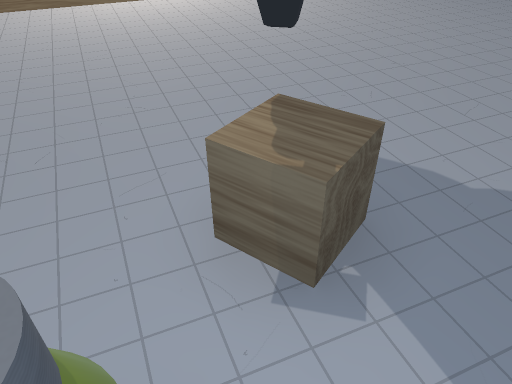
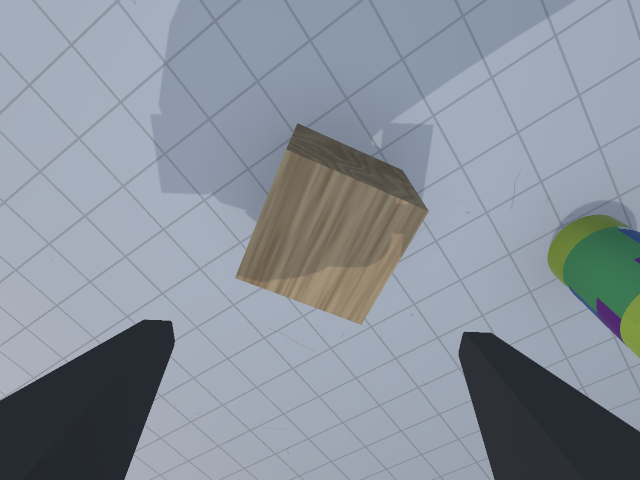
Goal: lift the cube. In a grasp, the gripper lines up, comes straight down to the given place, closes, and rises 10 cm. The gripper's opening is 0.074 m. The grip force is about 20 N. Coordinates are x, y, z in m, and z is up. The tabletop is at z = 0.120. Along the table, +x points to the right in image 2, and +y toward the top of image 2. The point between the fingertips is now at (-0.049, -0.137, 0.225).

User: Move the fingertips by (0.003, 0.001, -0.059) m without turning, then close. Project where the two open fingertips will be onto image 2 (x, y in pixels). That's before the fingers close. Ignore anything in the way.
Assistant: (232, 232) and (421, 239)

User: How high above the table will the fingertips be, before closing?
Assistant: 0.045 m

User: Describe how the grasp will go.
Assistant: It's held firmly, and lifts cleanly.
